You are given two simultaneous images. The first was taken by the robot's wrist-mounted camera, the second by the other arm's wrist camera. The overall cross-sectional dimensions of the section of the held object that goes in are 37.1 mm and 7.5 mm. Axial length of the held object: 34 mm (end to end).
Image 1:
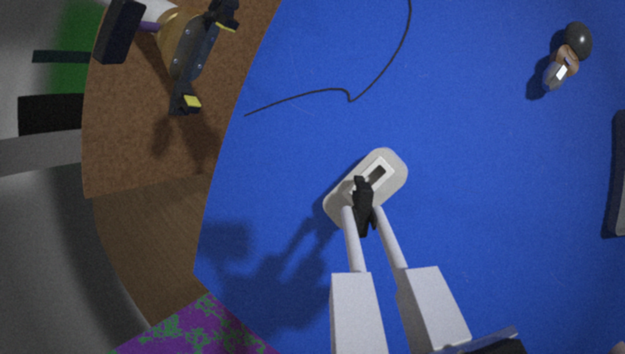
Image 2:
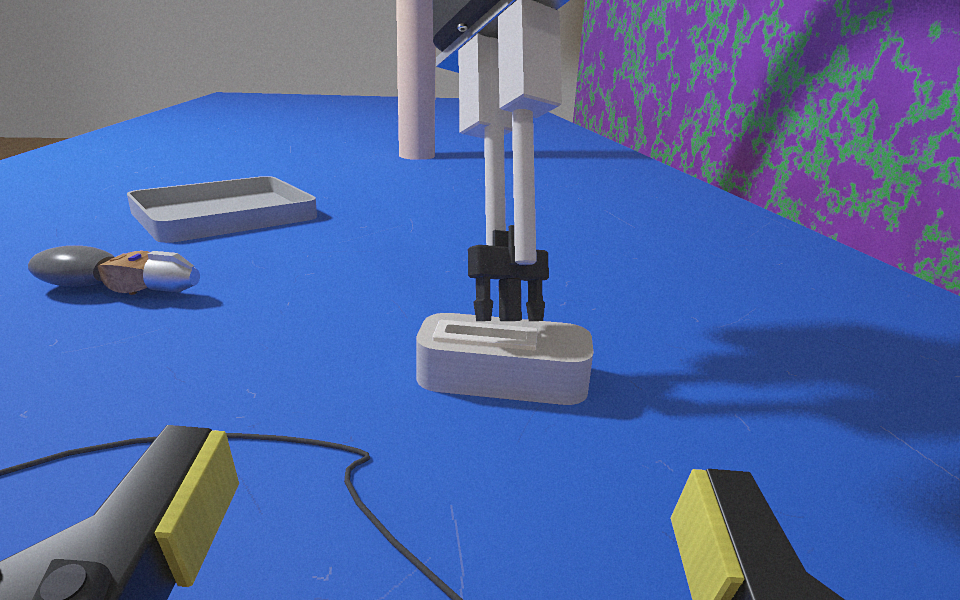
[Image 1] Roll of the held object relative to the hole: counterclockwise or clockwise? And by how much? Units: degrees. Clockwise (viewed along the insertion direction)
Counterclockwise, 40°
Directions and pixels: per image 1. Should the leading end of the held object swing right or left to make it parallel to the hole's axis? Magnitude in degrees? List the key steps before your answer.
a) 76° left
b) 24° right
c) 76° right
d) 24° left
Leading end at (356,193)
30 mm back along its center line: (362,213)
If it were straight, that would be at (345,203)
The difference has a component of 16.6 px right
At about 1.35 px/mm, that's 16.6 / 1.35 = 12.3 mm
Its back end leans asin(12.3 / 30) = 24° that way, so its leading end points left
Answer: b
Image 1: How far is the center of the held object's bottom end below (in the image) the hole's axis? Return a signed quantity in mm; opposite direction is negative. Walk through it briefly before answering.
Leading end at (356,193), hole at (367,183)
Gap along the axis ≈ 6.4 mm
Pushed straight in, it lands at (358,192)
Its miss has a component of 9.7 px toward the bottom of the picture
Scale that way ≈ 1.16 px/mm
Offset = 9.7 / 1.16 = 8.4 mm
Answer: +8.4
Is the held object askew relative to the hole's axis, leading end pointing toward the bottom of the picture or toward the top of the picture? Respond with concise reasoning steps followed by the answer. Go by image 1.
Leading end at (356,193)
30 mm back along its center line: (362,213)
If it were straight, that would be at (345,203)
The difference has a component of 9.6 px toward the bottom of the picture
At about 1.34 px/mm, that's 9.6 / 1.34 = 7.2 mm
Its back end leans asin(7.2 / 30) = 14° that way, so its leading end points toward the top of the picture
Answer: Up
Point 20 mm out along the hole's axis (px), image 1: (361,188)
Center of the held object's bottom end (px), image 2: (510,321)
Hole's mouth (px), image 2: (486,332)
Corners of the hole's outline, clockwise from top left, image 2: (447,324), (527,331), (526,340), (443,332)
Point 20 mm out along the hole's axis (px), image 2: (487,292)
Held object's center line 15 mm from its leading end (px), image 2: (509,288)
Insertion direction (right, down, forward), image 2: [-0.04, 0.91, 0.41]
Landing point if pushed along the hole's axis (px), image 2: (509,333)
